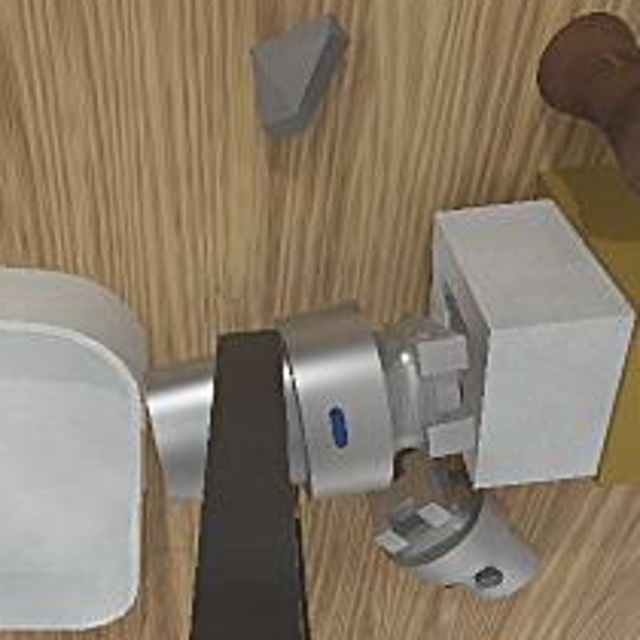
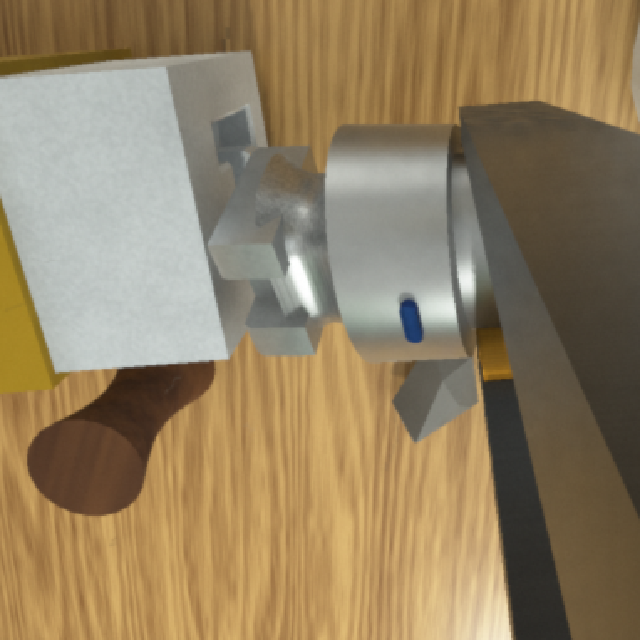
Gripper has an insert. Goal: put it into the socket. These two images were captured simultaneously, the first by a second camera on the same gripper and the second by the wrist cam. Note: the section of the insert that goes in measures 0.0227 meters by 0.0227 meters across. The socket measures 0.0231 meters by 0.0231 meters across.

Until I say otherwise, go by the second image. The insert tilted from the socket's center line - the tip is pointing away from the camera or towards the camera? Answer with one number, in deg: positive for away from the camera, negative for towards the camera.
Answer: 7.7
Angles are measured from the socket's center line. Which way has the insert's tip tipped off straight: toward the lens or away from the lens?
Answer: Away from the lens, by 7.7°.
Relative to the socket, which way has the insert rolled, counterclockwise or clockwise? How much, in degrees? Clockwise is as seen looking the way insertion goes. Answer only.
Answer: 24.2 degrees counterclockwise
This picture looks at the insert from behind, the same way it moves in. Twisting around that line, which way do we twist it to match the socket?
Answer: Clockwise.
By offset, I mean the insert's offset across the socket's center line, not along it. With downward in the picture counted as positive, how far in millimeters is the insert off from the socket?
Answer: +11.4 mm
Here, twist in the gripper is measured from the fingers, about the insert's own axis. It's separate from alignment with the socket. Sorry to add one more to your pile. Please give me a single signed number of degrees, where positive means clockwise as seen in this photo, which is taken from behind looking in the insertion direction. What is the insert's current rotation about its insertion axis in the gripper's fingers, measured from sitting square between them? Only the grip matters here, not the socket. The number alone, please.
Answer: -24.1
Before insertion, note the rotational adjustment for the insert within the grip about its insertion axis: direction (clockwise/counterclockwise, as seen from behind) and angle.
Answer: Clockwise, 24.1°
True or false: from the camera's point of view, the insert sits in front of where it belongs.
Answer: True
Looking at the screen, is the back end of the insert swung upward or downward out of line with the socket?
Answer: downward
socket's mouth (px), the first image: (450,341)
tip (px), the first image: (450,378)
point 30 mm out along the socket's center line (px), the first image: (320,356)
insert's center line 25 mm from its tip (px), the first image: (330,402)
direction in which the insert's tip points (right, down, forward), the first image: [0.98, -0.20, 0.09]
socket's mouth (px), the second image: (245,182)
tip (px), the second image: (254,252)
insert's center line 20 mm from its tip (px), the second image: (380,248)
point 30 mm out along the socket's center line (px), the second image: (414,170)
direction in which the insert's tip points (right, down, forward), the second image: [-0.99, 0.02, 0.11]
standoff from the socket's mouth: 5.4 mm
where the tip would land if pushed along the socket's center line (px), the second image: (219,255)
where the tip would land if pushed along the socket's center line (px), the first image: (476,375)
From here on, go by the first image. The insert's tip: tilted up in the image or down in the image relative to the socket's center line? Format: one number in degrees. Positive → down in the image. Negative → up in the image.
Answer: -4.7
